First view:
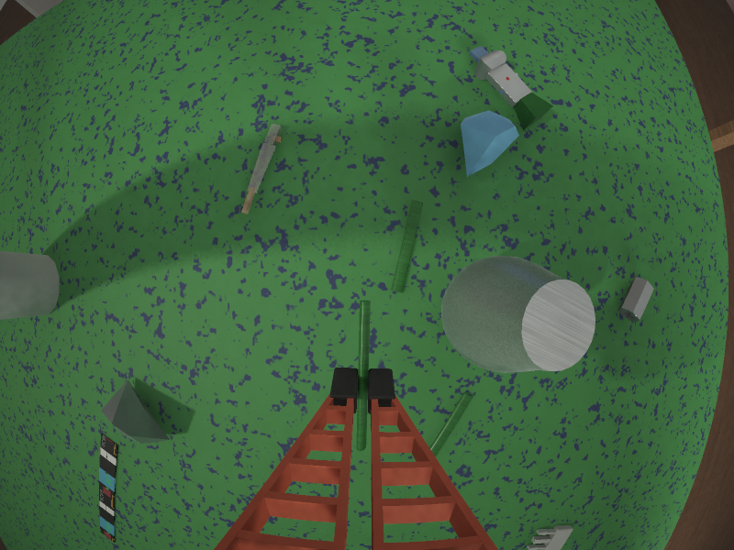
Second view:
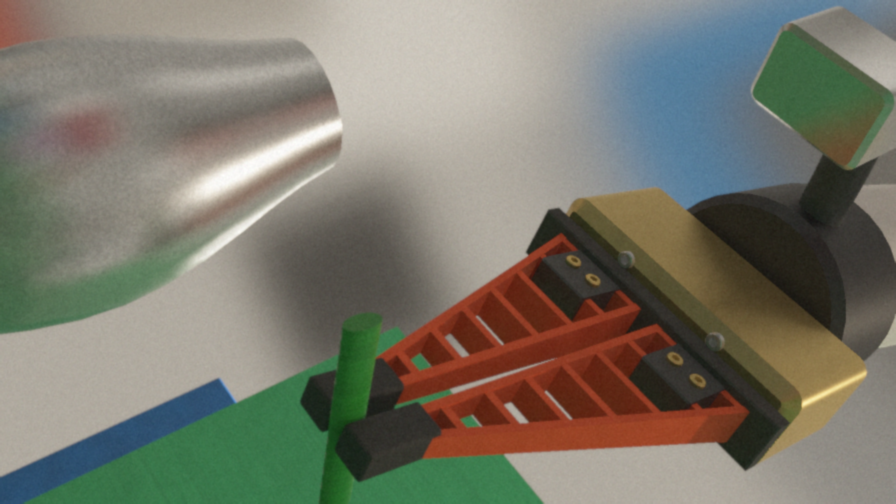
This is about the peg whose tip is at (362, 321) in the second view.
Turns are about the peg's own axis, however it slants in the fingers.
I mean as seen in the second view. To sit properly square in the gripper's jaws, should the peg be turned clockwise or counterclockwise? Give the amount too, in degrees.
10° counterclockwise
